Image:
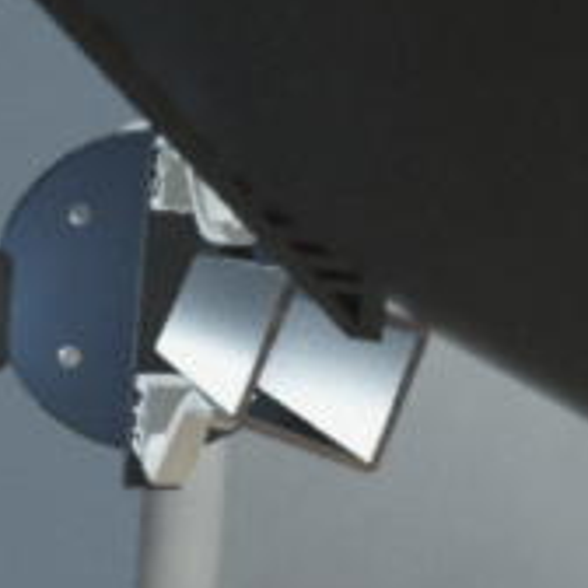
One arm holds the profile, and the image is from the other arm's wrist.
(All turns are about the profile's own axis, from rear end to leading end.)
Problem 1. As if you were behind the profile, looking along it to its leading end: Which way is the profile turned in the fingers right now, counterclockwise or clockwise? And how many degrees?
Counterclockwise, 18°
